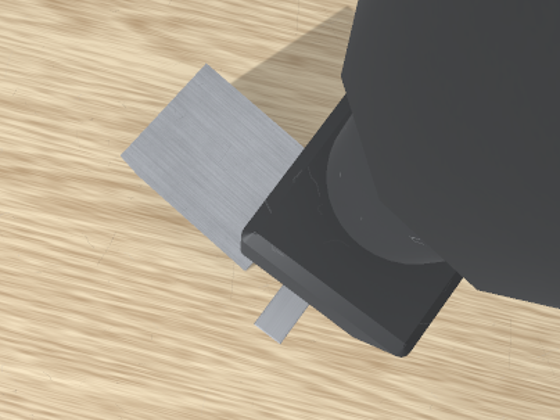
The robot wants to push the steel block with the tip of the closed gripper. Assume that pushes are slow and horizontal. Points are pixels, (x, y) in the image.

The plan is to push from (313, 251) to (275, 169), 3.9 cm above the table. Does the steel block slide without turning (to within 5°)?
No

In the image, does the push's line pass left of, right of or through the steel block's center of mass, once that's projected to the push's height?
Right of it

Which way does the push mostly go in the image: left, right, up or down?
up
